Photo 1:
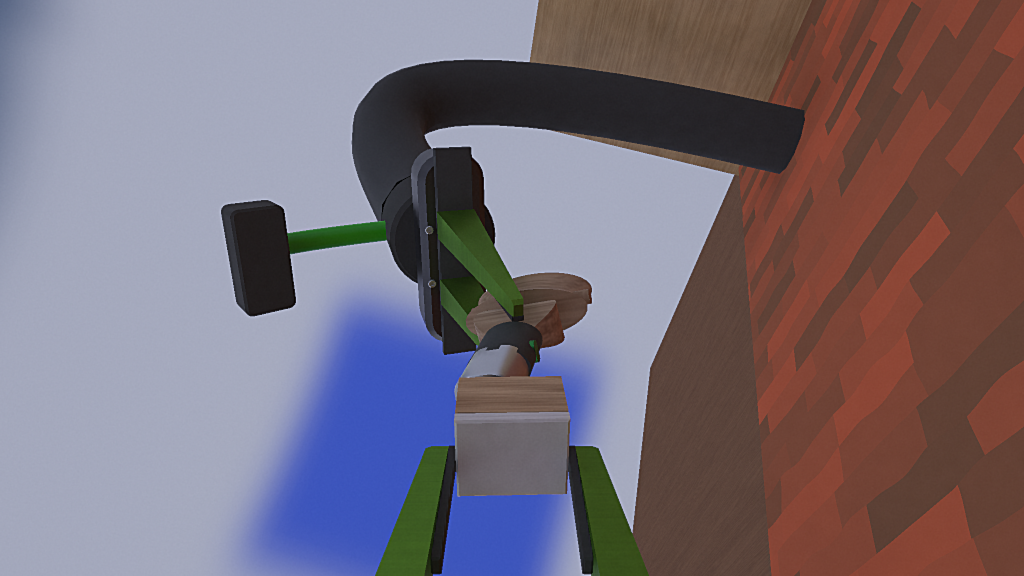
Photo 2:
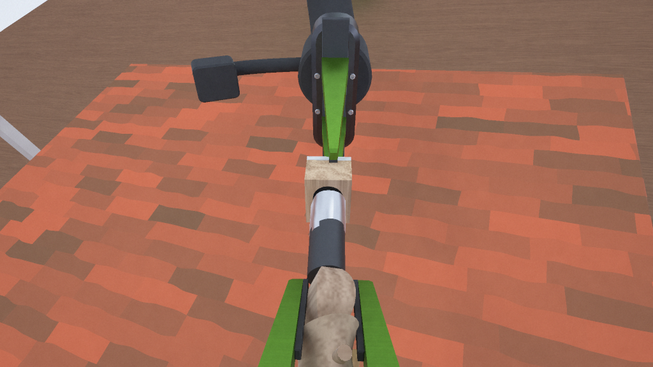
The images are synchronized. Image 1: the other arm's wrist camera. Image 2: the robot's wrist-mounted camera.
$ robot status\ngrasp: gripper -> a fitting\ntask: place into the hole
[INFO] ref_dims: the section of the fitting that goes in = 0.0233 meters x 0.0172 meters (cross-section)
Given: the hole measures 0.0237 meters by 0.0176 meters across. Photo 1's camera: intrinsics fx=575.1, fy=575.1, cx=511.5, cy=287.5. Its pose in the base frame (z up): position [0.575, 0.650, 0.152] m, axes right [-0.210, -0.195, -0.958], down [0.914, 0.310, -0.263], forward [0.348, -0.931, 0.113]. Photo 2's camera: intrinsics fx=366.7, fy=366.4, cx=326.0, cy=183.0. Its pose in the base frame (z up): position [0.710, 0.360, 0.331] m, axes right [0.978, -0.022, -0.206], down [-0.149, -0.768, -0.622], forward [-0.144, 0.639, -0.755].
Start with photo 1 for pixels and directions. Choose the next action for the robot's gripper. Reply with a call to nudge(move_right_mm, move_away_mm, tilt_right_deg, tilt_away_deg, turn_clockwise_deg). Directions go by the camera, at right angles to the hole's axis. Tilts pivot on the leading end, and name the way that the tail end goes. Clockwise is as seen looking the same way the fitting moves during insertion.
nudge(8.3, 0.0, -14, 0, -15)

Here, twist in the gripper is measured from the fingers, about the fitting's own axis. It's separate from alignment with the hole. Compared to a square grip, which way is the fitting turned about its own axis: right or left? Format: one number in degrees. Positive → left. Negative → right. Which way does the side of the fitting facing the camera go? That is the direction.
+15.0

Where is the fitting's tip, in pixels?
(485, 396)

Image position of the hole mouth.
(510, 412)

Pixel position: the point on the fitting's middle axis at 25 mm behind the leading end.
(502, 362)

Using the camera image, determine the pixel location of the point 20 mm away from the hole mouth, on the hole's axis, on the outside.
(508, 380)

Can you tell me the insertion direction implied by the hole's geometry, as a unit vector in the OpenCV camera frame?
[0.03, 0.36, -0.93]

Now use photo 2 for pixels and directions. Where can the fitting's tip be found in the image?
(327, 202)

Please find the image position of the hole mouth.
(328, 202)

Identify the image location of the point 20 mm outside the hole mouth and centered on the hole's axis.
(327, 226)

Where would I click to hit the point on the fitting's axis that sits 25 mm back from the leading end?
(326, 242)

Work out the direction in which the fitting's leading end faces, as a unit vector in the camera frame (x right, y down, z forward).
[0.02, -0.78, 0.63]

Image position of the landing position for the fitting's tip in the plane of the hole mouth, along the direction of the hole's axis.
(328, 191)

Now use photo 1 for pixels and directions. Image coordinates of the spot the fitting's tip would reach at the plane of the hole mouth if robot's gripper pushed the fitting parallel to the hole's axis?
(484, 412)

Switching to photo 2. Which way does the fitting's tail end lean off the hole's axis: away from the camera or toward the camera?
Away

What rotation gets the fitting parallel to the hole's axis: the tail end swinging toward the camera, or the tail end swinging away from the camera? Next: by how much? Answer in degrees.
13.9° toward
